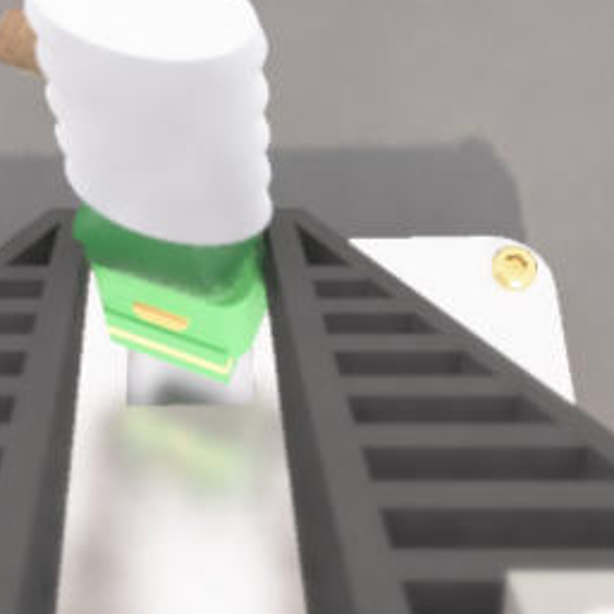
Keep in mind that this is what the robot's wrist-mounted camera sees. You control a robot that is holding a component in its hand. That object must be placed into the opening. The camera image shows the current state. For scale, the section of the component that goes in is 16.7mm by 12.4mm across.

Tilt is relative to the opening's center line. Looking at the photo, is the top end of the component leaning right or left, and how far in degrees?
Left, 2°

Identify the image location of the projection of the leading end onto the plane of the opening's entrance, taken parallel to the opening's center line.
(189, 359)

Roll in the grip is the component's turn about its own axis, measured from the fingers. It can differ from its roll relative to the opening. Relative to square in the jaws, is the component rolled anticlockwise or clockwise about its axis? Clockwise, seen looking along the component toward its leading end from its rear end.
Clockwise

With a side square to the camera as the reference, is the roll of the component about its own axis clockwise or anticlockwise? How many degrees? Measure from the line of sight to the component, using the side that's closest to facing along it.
Clockwise, 30°

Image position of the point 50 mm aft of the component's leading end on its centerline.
(155, 109)

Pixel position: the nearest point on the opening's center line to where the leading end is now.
(186, 324)

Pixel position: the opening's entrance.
(189, 359)

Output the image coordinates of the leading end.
(186, 325)

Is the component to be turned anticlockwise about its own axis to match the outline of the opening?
Yes

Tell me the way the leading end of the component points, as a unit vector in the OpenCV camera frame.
[0.08, 0.59, 0.80]

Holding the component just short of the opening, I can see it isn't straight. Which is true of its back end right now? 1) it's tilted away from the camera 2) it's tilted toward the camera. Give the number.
1

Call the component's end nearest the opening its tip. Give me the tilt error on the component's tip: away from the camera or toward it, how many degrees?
Toward the camera, 3°
